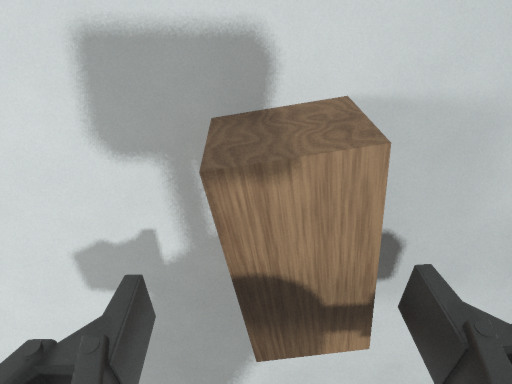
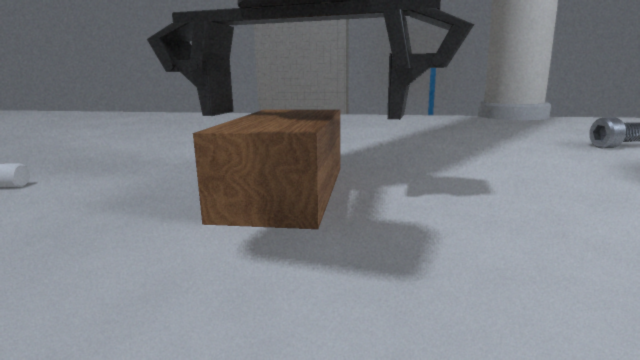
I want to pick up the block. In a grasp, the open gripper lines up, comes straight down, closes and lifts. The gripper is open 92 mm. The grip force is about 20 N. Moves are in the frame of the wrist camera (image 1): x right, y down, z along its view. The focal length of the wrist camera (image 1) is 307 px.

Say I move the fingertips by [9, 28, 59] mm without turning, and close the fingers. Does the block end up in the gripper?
Yes

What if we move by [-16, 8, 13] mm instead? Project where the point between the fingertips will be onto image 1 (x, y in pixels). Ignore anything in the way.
[237, 300]

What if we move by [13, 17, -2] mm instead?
[314, 341]

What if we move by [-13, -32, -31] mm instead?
[236, 204]
